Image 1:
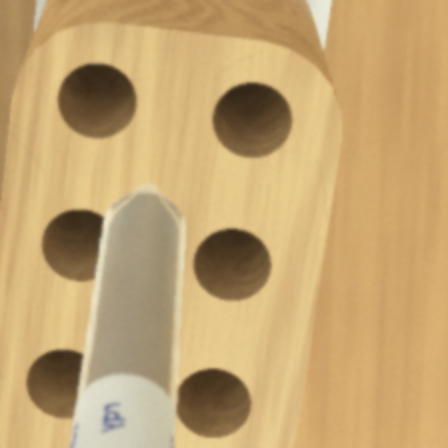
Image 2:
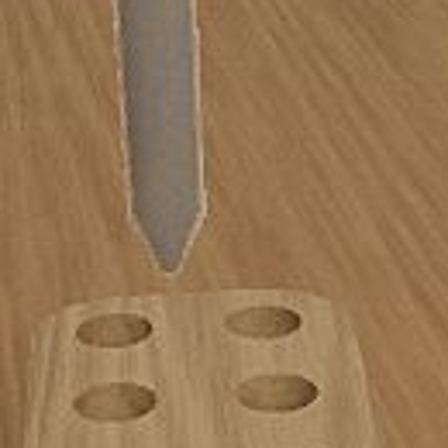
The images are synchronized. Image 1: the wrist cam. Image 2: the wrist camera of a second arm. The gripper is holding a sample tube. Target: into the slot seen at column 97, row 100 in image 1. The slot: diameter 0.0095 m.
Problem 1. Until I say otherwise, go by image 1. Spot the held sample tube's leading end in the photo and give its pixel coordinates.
(148, 191)
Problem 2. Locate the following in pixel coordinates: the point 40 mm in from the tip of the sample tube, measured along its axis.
(125, 418)
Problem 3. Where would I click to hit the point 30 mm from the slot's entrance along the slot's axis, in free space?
(78, 196)
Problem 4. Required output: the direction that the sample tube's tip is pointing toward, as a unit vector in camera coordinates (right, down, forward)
[0.08, -0.34, 0.94]
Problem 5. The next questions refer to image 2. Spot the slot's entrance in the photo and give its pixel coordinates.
(114, 330)
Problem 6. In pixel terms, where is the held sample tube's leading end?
(169, 273)
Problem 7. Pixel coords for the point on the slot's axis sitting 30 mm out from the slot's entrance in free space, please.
(97, 98)
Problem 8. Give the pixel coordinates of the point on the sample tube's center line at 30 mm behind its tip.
(156, 39)
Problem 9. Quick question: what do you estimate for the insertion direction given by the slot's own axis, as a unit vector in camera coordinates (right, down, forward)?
[0.02, 0.89, 0.46]
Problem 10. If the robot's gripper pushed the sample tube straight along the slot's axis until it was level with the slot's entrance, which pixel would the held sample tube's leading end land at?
(174, 350)
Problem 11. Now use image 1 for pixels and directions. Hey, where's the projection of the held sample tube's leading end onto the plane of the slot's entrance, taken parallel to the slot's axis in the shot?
(150, 159)
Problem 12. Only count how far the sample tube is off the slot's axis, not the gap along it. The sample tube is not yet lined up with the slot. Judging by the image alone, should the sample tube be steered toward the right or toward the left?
Toward the left
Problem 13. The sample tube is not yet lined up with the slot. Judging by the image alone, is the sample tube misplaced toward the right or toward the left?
Toward the right
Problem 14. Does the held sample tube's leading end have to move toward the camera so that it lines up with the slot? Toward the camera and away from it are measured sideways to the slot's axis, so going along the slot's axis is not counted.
Yes
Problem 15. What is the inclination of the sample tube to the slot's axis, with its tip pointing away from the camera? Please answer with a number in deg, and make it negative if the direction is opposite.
-8
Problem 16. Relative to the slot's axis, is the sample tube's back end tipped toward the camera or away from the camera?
Away
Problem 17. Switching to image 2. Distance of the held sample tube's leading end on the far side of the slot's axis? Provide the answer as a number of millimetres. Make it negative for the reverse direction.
-6.5
